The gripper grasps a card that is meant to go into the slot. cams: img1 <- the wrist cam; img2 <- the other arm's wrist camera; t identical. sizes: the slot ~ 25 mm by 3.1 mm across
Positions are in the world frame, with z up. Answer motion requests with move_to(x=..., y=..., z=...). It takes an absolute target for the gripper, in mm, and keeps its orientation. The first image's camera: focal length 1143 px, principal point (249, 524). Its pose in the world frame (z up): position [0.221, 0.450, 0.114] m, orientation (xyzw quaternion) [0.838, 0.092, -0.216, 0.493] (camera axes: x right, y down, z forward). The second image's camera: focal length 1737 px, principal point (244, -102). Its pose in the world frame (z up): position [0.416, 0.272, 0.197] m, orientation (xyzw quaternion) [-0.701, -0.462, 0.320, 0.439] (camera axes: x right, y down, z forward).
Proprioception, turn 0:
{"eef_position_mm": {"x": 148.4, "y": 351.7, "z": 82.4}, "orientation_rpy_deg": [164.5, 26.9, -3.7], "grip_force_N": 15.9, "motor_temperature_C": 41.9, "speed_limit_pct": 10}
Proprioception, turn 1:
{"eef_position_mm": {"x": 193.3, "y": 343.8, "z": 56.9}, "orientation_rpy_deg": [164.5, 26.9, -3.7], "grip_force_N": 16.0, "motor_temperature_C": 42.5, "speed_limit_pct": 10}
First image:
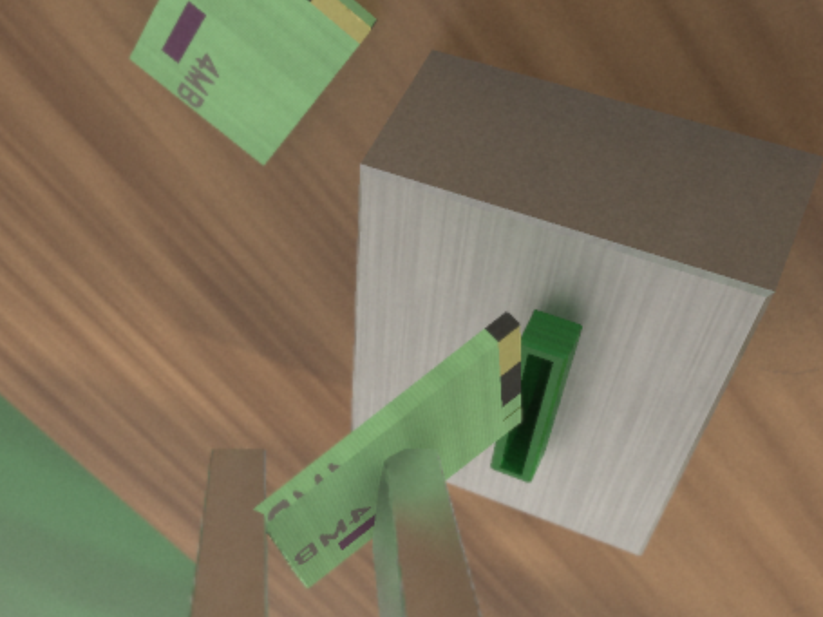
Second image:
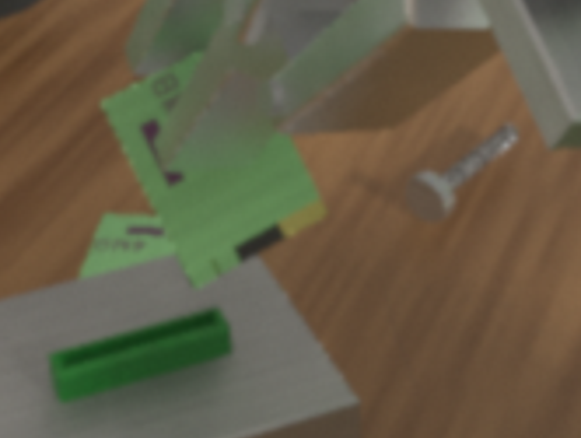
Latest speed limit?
10%
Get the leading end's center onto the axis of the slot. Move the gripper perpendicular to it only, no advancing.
move_to(x=194.1, y=323.0, z=56.9)
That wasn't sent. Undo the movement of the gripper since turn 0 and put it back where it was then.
move_to(x=148.4, y=351.7, z=82.4)
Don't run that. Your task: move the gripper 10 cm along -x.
move_to(x=93.3, y=343.8, z=56.9)
